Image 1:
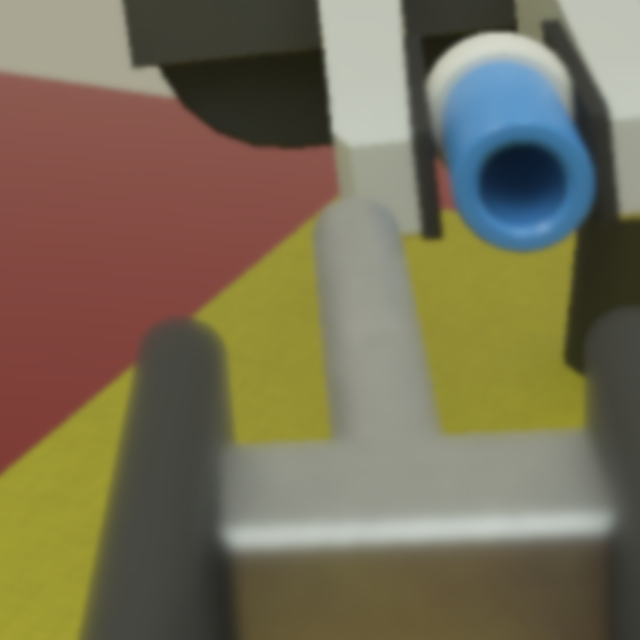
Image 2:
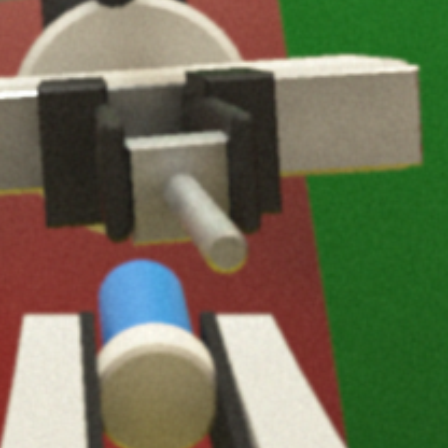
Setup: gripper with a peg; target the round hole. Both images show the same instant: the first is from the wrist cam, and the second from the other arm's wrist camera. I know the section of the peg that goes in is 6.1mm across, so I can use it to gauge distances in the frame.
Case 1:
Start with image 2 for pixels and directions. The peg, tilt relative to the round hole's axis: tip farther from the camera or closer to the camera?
closer
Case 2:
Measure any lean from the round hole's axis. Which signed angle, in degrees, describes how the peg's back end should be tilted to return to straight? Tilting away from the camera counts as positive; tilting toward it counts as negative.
-7°
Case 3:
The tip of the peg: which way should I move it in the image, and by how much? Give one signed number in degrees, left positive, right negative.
5°
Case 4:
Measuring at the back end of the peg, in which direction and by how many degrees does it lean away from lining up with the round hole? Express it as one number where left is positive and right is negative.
+5°
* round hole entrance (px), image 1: [523, 187]
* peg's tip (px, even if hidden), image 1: [355, 232]
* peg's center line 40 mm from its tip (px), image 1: [409, 589]
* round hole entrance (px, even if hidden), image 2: [140, 298]
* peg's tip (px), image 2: [227, 252]
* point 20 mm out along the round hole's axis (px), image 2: [131, 240]
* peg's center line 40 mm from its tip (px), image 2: [180, 191]
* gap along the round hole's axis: 0.0121 m
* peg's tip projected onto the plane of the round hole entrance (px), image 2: [239, 288]
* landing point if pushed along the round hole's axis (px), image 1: [357, 185]
